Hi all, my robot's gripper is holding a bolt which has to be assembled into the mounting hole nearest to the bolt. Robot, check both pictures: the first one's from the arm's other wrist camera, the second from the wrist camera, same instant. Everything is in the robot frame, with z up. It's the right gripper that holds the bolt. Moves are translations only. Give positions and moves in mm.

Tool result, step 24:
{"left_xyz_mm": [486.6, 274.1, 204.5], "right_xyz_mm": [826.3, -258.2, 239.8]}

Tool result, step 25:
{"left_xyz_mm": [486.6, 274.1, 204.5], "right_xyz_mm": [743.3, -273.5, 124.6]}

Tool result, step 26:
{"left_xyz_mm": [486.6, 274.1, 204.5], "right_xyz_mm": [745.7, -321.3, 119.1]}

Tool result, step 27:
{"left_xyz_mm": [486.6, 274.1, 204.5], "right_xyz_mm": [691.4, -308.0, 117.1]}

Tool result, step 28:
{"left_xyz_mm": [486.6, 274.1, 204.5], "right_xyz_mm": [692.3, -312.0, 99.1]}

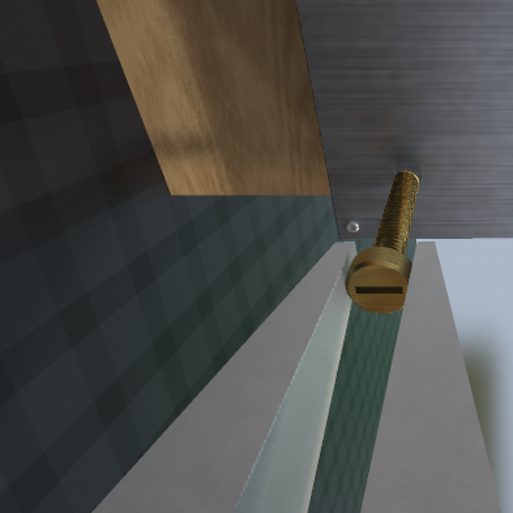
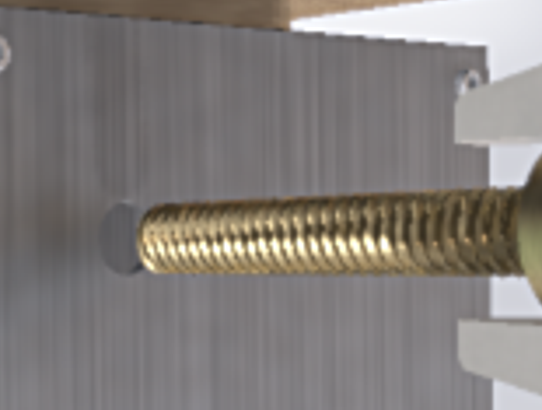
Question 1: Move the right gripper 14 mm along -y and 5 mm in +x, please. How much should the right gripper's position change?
[5.0, -14.0, 0.0]
